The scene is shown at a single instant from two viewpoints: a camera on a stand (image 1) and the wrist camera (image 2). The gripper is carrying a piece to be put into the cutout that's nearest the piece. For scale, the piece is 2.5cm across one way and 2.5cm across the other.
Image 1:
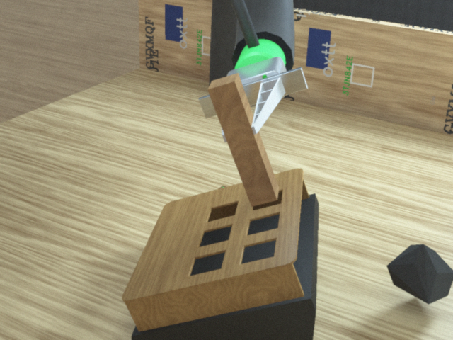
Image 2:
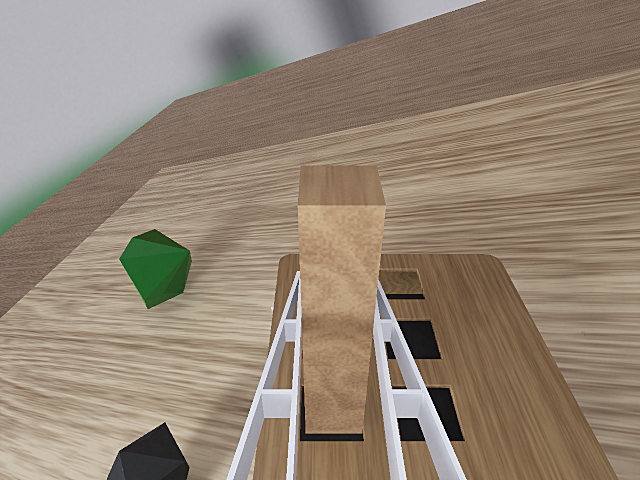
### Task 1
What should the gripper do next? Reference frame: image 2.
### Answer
It's lined up and straight, so push it straight in.
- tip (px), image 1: (265, 197)
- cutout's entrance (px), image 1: (267, 199)
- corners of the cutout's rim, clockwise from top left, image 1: (254, 196), (282, 189), (280, 203), (251, 210)
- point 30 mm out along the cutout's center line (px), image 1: (257, 172)
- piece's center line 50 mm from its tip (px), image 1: (248, 149)
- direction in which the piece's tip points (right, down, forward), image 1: [0.33, 0.87, 0.36]
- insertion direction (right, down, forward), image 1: [0.34, 0.87, 0.36]
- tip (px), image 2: (333, 408)
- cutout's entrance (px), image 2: (331, 411)
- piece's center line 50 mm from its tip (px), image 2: (335, 335)
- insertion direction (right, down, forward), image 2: [0.00, 0.81, 0.59]
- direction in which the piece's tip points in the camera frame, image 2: [0.00, 0.81, 0.59]
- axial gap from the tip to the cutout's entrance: 3 mm
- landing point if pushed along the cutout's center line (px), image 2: (333, 411)
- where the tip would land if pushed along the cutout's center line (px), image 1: (266, 200)

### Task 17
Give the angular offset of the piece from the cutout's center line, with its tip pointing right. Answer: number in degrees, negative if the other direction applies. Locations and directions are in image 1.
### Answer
0

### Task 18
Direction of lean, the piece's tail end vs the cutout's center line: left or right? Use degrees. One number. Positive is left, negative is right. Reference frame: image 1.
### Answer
0
